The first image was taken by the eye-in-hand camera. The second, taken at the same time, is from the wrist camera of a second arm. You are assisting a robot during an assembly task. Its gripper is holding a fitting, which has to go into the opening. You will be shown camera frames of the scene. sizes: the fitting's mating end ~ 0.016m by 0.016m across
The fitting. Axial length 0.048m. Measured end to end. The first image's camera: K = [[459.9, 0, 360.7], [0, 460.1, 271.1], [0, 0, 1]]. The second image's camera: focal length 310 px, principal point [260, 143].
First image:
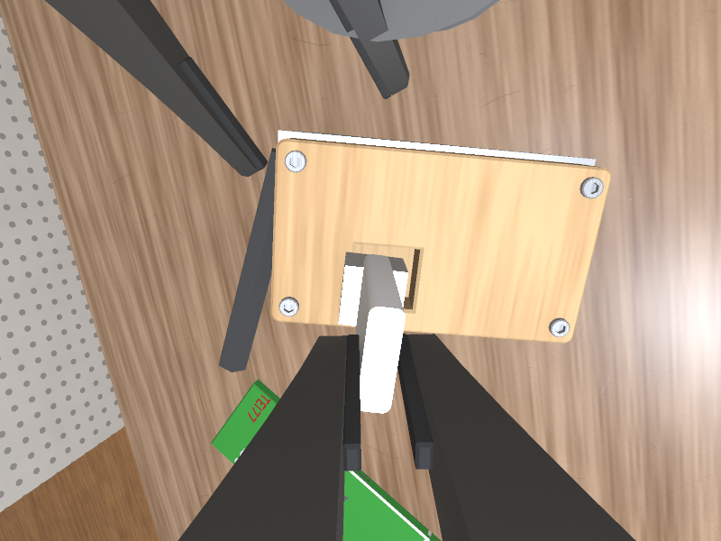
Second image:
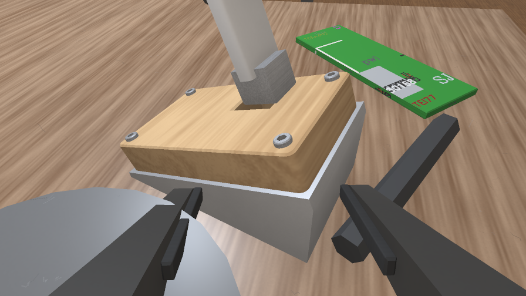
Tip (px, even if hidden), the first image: [370, 281]
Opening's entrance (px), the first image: [384, 278]
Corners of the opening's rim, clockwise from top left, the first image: [355, 244], [420, 250], [412, 310], [350, 305]
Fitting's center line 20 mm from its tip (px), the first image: [373, 307]
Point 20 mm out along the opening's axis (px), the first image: [389, 303]
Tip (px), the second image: [270, 94]
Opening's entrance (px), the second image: [261, 96]
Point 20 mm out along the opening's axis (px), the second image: [243, 49]
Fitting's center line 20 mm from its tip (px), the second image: [252, 46]
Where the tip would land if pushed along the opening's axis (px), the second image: [270, 94]
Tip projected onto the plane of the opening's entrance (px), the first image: [370, 281]

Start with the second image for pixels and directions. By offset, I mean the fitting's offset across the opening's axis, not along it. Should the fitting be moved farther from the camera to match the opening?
Yes

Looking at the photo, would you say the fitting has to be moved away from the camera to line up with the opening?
Yes

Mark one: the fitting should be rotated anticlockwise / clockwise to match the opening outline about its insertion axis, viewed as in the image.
anticlockwise

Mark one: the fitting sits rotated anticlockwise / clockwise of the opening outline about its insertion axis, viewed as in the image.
clockwise

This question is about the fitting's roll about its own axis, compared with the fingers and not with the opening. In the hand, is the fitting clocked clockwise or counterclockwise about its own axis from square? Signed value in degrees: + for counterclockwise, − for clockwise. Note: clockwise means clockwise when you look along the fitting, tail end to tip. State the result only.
-8

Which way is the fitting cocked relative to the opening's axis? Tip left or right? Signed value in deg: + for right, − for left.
0
